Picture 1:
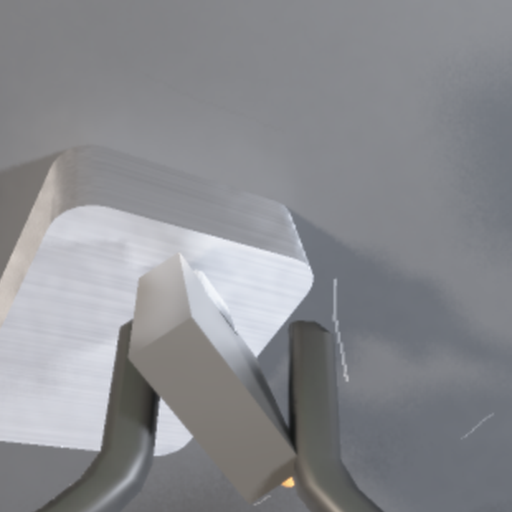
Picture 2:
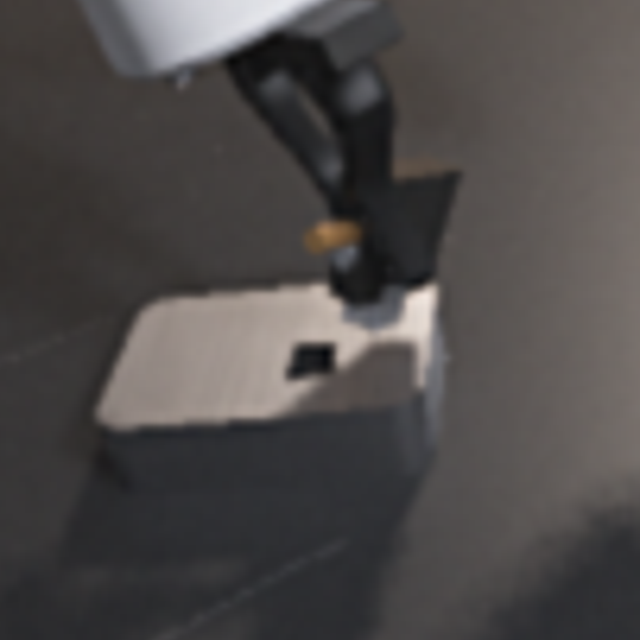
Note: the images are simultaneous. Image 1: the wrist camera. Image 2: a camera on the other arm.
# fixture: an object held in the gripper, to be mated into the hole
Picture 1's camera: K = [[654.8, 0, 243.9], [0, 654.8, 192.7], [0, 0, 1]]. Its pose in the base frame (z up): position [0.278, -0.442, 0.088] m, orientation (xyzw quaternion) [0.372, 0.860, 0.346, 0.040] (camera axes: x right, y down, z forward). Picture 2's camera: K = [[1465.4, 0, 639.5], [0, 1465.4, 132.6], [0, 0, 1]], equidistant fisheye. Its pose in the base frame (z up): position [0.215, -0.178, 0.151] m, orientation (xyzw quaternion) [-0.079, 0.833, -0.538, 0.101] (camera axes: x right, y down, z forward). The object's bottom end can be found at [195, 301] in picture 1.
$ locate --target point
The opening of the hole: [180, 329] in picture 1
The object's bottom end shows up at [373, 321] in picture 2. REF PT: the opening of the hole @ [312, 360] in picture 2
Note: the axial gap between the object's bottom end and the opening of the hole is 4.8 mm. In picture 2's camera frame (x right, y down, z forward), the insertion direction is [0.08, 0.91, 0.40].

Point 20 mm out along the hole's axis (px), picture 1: [195, 434]
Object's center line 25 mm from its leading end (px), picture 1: [217, 395]
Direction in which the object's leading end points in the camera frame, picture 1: [-0.18, -0.29, 0.94]
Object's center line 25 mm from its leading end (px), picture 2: [399, 190]
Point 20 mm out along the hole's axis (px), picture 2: [291, 263]
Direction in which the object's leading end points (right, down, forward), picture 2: [-0.23, 0.95, 0.20]
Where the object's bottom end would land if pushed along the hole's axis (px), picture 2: [377, 344]
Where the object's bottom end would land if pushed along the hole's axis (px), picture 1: [191, 278]

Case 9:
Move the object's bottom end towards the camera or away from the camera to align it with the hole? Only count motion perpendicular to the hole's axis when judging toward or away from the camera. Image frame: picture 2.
Towards

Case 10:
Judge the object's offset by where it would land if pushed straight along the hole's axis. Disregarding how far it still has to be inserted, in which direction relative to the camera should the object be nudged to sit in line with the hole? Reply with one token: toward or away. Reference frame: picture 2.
toward

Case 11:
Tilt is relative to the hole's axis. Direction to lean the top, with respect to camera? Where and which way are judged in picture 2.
Toward the camera.

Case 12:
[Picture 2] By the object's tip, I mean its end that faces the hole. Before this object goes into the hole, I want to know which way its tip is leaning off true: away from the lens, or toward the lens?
Toward the lens

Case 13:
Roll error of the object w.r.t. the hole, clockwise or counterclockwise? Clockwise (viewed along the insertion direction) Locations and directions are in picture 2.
Clockwise

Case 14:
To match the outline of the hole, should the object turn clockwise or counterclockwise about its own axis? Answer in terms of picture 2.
Counterclockwise

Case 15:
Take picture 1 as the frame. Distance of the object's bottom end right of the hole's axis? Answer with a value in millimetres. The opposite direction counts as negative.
3.1
